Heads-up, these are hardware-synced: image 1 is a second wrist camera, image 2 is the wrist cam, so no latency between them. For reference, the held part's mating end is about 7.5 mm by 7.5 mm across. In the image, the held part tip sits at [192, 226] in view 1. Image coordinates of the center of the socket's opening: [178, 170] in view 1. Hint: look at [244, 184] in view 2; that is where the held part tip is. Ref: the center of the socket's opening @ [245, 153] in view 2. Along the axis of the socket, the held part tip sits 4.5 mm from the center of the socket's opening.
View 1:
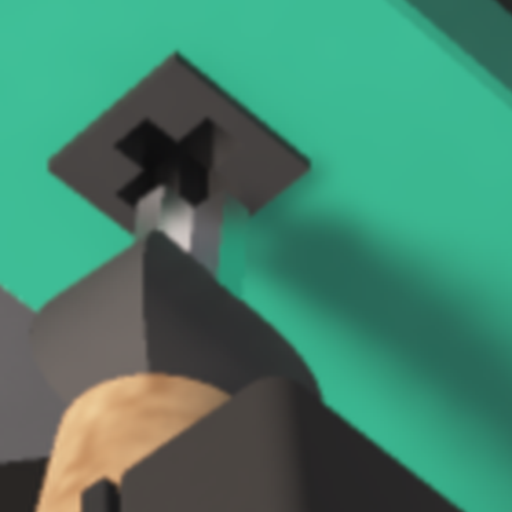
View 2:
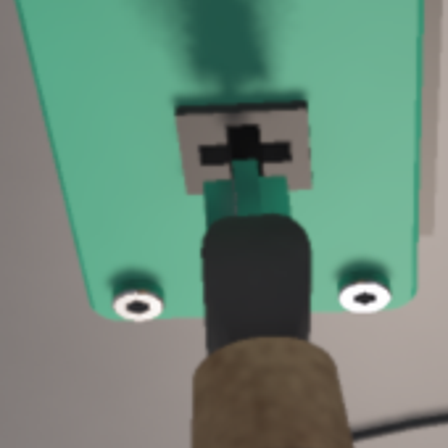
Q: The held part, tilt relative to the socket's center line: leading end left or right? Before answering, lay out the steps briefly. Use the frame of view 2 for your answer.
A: Leading end at [244, 184]
20 mm back along its center line: [265, 382]
If it were straight, that would be at [246, 382]
The difference has a component of 18.5 px right
At about 12.35 px/mm, that's 18.5 / 12.35 = 1.5 mm
Its back end leans asin(1.5 / 20) = 4° that way, so its leading end points left
Answer: left
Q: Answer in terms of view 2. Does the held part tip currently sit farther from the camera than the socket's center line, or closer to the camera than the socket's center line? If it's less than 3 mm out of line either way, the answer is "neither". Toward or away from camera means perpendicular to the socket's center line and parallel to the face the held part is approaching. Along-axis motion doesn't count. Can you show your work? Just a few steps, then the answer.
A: View 2: leading end at [244, 184], socket at [245, 153]
View 1: leading end at [192, 226], socket at [178, 170]
Let g be the gap along the axis, d the offset away from view 2's camera, and s the offset to the right in view 2
s ≈ -0.1 mm
In view 2 it looks 2.7 mm out along the axis: 0.79 g + 0.62 d = 2.7
In view 1 it looks 3.4 mm out along the axis: 0.59 g - 0.58 d + 0.56 s = 3.4
Solving: g = 4.5 mm, d = -1.4 mm
Answer: neither
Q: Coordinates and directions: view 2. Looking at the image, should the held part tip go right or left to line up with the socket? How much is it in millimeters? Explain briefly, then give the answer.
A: Leading end at [244, 184], socket at [245, 153]
Gap along the axis ≈ 4.5 mm
Pushed straight in, it lands at [244, 144]
Its miss has a component of 0.7 px left
Scale that way ≈ 10.97 px/mm
Offset = 0.7 / 10.97 = 0.1 mm
Answer: 0.1 mm right
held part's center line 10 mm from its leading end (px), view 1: [180, 337]
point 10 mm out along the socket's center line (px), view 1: [175, 269]
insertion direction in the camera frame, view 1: [0.04, -0.54, 0.84]
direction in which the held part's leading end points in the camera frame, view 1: [0.10, -0.58, 0.81]
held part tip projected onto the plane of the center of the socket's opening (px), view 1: [193, 182]
